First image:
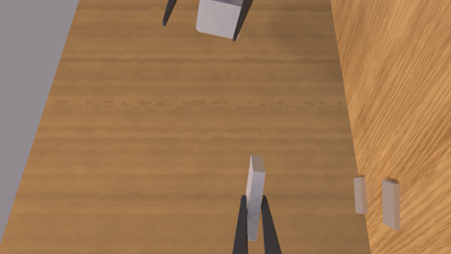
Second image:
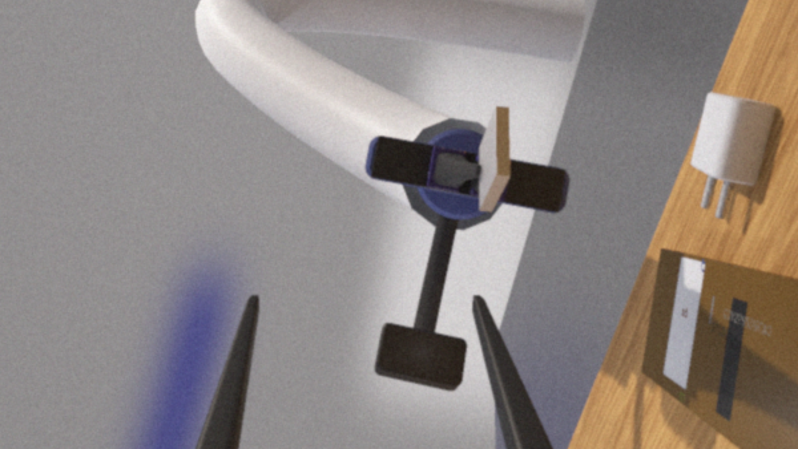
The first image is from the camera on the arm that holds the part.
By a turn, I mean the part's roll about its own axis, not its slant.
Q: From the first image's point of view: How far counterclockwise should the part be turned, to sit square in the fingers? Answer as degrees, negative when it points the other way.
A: 7

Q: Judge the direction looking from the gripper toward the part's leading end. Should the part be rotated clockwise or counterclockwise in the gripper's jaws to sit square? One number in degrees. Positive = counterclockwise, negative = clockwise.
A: 7

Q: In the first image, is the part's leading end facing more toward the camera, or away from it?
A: away

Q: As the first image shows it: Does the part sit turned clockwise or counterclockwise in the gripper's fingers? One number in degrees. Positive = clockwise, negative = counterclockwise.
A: 7
